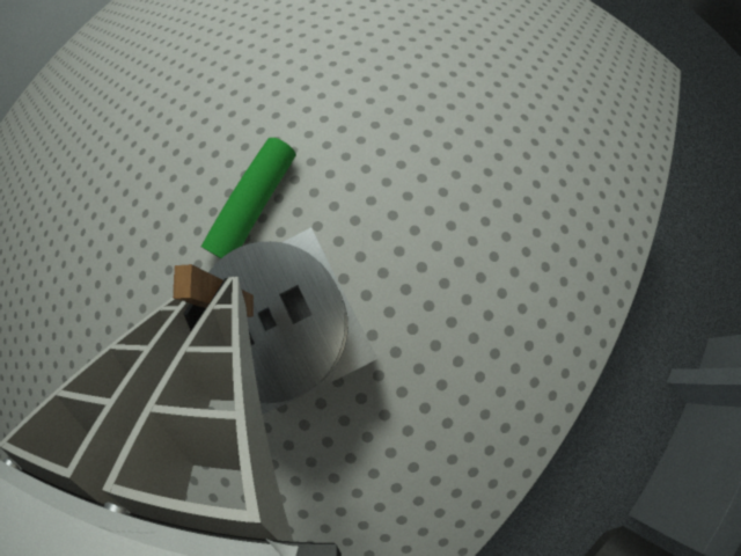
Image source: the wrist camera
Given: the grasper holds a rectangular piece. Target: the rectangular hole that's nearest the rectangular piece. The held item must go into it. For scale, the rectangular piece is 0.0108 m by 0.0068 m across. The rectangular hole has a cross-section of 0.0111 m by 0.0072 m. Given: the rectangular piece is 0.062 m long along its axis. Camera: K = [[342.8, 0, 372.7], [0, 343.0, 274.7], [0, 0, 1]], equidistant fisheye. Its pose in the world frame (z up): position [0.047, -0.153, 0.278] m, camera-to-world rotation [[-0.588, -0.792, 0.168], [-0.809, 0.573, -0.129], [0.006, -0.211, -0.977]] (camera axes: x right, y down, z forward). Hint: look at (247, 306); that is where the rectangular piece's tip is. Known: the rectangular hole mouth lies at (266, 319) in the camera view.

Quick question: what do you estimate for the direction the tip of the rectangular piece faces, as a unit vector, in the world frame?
[0.00, 0.00, -1.00]
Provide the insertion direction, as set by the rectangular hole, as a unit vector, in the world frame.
[0.00, 0.00, -1.00]
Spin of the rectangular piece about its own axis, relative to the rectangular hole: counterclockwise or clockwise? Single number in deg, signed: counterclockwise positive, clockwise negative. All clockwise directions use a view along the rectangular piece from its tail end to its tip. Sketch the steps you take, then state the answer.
Across its tip, its midline runs from (247, 295) to (247, 317)
Matched to the rectangular hole, that would run from (242, 296) to (251, 316)
So it's rolled about 24° clockwise
=> -24
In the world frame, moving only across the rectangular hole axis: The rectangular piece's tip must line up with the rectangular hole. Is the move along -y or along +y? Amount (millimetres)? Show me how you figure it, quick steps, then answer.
Move down in the image ≈ 3.2 mm, along [-0.62, 0.79, 0.00]
Move farther from the camera ≈ -2.8 mm, along [0.79, 0.62, 0.00]
y: 3.2 × 0.79 + -2.8 × 0.62 = 0.8 mm
=> 0.8 mm +y
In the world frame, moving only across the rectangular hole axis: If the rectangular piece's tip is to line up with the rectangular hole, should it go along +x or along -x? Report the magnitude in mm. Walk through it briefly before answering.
Move down in the image ≈ 3.2 mm, along [-0.62, 0.79, 0.00]
Move farther from the camera ≈ -2.8 mm, along [0.79, 0.62, 0.00]
x: 3.2 × -0.62 + -2.8 × 0.79 = -4.2 mm
=> 4.2 mm -x
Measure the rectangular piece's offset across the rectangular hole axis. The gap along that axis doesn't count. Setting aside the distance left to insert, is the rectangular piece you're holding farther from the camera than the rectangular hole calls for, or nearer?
Farther
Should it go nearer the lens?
Yes
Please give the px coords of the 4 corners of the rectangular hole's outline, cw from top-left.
(257, 313), (268, 307), (276, 325), (265, 330)
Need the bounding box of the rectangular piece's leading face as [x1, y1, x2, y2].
[240, 294, 253, 317]
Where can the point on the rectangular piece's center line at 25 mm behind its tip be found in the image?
(226, 298)
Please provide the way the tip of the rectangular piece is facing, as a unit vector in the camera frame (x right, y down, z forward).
[-0.01, 0.21, 0.98]
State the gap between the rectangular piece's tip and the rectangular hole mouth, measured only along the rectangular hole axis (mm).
27.4
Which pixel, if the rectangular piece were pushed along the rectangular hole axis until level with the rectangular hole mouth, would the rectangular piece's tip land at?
(263, 312)
